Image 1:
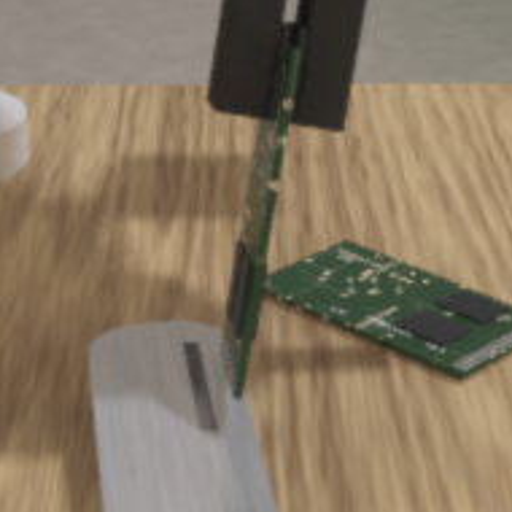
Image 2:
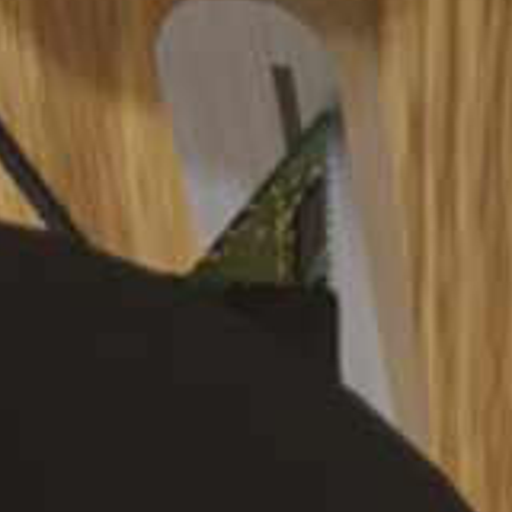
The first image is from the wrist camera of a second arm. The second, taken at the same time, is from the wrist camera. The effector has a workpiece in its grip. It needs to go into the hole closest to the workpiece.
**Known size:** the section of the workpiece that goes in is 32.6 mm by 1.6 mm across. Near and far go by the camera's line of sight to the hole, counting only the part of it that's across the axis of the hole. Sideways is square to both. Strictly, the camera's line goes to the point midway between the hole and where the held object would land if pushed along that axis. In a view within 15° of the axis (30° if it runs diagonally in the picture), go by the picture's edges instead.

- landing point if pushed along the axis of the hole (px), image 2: (339, 206)
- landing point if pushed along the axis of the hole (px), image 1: (230, 395)
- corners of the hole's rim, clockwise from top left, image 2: (270, 65), (291, 66), (328, 272), (308, 269)
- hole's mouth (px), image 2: (300, 173)
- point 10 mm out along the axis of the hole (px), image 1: (198, 337)
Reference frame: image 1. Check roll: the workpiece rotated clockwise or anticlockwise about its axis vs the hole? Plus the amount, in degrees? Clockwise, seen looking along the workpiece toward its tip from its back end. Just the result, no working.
clockwise, 3.7°
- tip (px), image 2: (328, 222)
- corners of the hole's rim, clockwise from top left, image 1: (182, 342), (198, 341), (218, 430), (200, 432)
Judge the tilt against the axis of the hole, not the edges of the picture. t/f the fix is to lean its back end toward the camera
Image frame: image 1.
true
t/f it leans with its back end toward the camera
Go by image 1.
false
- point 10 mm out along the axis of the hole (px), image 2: (270, 211)
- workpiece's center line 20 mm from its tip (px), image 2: (294, 279)
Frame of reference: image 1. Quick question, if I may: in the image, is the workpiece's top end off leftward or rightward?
It is off 10.3° rightward.
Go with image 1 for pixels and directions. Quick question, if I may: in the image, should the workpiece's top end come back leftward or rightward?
It should come back 10.3° leftward.
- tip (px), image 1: (230, 375)
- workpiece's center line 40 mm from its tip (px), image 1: (266, 162)
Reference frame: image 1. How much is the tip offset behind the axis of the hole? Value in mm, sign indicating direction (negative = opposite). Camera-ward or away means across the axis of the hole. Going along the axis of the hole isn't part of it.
-4.3
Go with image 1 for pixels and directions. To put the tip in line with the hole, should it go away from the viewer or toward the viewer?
away
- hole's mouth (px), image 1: (199, 384)
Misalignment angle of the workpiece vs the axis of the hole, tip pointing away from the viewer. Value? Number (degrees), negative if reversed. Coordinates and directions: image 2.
17.9
